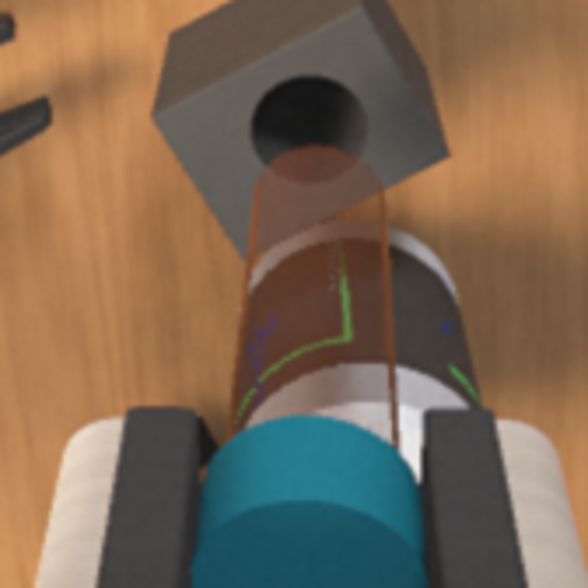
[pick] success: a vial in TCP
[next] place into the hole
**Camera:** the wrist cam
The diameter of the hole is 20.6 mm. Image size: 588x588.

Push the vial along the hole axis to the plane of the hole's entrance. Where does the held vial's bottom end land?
(314, 120)
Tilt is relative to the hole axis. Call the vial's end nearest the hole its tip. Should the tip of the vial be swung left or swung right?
It should be swung left.
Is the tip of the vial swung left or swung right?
It's swung right.
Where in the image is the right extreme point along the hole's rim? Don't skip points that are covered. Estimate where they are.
(368, 126)
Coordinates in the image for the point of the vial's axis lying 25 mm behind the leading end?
(316, 317)
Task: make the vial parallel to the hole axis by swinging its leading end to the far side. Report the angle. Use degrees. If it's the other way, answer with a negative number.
4
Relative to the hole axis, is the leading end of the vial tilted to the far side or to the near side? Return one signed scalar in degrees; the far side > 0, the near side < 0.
-4
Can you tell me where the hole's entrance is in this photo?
(309, 129)
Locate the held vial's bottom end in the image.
(319, 199)
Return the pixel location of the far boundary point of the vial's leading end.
(322, 248)
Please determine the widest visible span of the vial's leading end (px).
119 px
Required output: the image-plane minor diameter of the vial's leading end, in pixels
100 px
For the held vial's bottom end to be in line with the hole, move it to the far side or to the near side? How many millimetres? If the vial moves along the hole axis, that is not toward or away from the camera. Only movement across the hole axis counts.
far side, 1.6 mm
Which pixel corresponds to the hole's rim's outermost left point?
(250, 132)
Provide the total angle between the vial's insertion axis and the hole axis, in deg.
5°
